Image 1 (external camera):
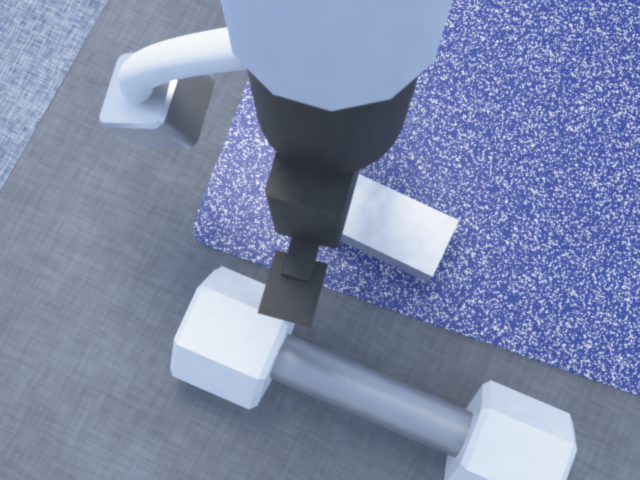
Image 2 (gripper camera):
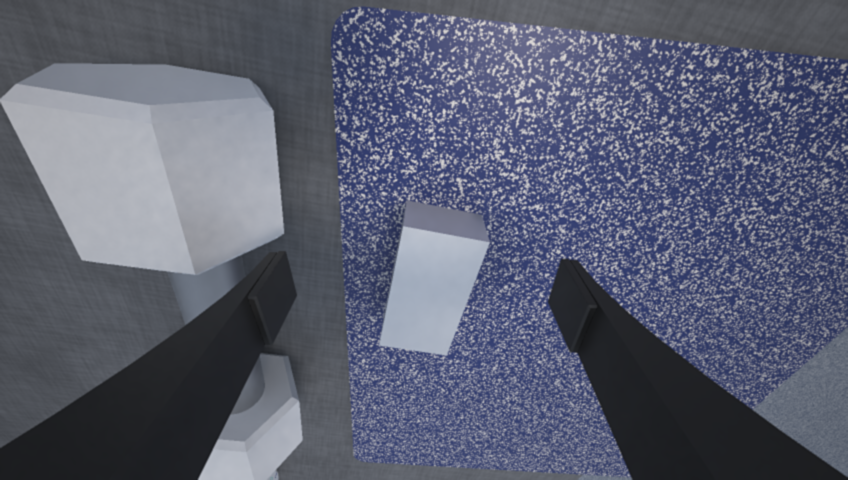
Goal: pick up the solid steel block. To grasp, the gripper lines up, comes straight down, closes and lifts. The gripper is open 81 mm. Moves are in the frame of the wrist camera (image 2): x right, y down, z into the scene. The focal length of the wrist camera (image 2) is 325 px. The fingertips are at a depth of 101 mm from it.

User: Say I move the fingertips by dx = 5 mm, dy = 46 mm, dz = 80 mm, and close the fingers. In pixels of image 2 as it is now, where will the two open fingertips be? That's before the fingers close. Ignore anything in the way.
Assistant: [359, 341] and [504, 345]

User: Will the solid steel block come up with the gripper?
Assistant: No

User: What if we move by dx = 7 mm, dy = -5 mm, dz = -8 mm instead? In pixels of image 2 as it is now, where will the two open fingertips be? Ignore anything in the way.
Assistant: [307, 260] and [589, 267]

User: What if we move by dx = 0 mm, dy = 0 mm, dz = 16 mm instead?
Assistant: [310, 269] and [535, 274]

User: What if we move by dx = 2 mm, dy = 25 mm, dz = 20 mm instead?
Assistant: [319, 335] and [536, 340]

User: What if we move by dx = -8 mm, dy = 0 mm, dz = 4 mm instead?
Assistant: [272, 272] and [523, 278]
